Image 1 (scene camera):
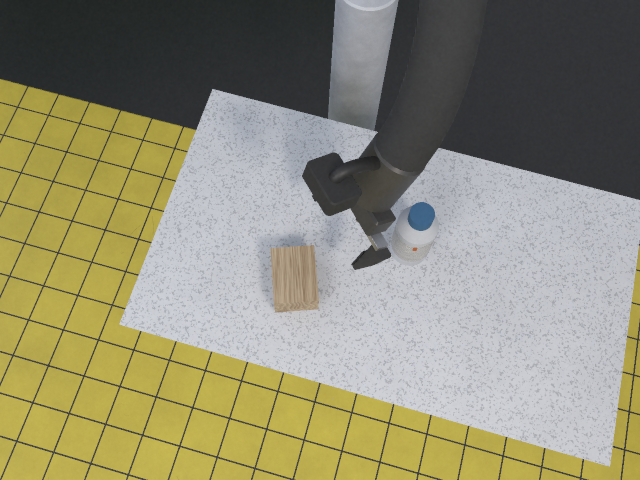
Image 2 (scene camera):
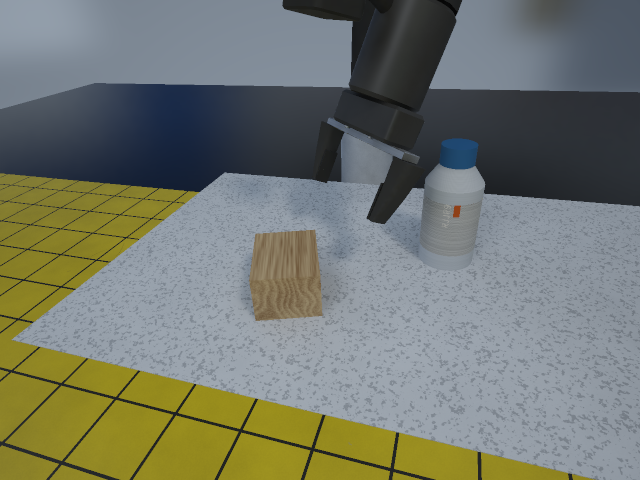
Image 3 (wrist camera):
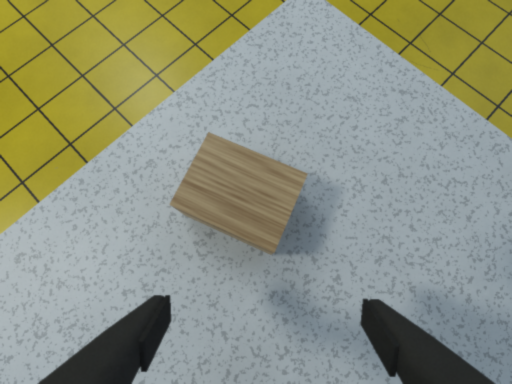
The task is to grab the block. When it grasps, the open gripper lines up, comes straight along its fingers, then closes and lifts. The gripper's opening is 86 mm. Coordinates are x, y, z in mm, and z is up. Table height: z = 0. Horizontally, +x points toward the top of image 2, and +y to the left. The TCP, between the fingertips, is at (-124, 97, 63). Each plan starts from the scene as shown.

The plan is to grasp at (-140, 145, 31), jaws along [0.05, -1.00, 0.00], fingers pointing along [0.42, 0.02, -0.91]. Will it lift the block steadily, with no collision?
Yes

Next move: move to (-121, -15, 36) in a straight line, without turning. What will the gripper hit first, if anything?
The bottle
